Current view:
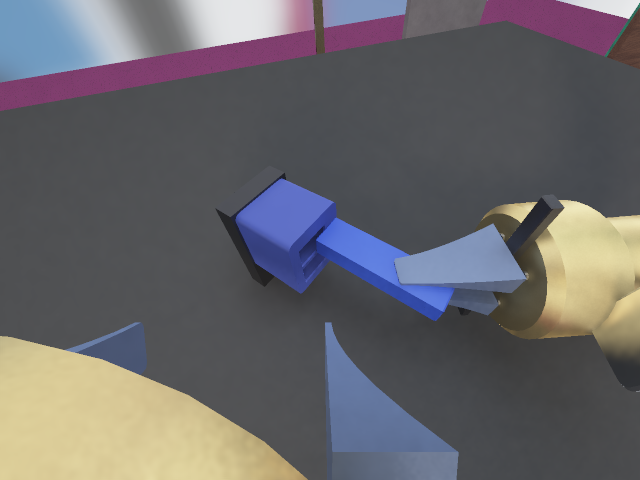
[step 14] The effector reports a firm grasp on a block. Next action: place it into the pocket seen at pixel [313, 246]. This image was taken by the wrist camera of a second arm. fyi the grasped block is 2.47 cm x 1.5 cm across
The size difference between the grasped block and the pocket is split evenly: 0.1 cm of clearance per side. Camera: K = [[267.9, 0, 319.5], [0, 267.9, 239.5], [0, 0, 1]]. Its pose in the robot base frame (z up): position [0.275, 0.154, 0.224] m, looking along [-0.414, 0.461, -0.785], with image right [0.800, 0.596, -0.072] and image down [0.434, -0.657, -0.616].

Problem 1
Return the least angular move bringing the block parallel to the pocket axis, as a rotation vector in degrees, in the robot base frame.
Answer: [0, -3, -1]

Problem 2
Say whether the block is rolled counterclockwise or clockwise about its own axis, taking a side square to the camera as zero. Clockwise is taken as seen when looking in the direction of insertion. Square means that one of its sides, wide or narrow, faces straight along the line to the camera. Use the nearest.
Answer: clockwise

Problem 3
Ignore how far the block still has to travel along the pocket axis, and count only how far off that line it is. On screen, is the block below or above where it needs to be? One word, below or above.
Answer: above

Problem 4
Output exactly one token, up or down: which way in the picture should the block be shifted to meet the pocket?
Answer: down

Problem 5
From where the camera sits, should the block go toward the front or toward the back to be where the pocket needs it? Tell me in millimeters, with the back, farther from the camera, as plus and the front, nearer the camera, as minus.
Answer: -7 mm

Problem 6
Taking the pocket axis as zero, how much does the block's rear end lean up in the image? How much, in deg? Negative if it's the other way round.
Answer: -0.7

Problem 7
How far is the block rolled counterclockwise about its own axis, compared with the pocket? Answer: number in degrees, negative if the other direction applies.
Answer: 0.0

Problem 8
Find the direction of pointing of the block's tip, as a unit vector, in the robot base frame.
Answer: [-1.00, -0.01, 0.05]
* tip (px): [325, 234]
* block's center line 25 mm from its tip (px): [355, 250]
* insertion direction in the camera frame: [-0.80, -0.43, 0.41]

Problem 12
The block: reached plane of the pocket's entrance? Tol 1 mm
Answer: yes
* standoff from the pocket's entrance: 1 mm
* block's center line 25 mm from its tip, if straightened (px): [354, 249]
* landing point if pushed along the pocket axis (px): [324, 234]
